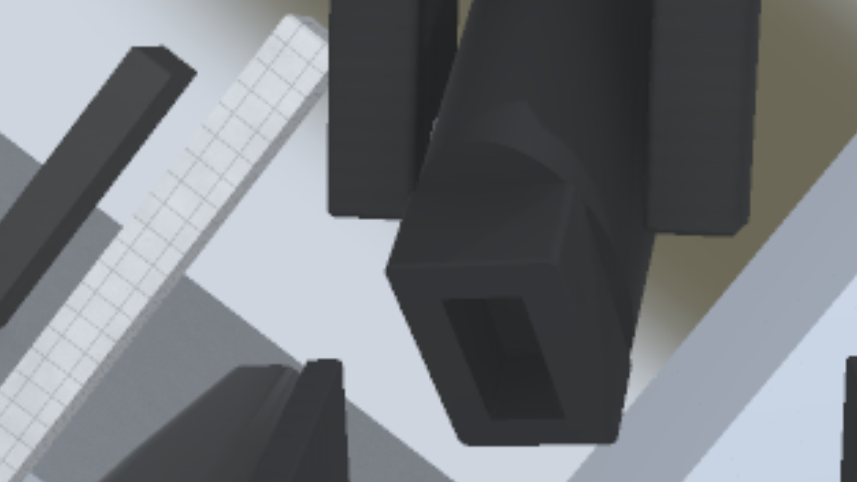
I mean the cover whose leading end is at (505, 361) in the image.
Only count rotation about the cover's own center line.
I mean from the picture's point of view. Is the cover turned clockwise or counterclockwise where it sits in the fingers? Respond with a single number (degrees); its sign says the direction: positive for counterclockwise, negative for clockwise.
8
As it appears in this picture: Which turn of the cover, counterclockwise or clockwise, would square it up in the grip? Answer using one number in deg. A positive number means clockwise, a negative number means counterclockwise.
8
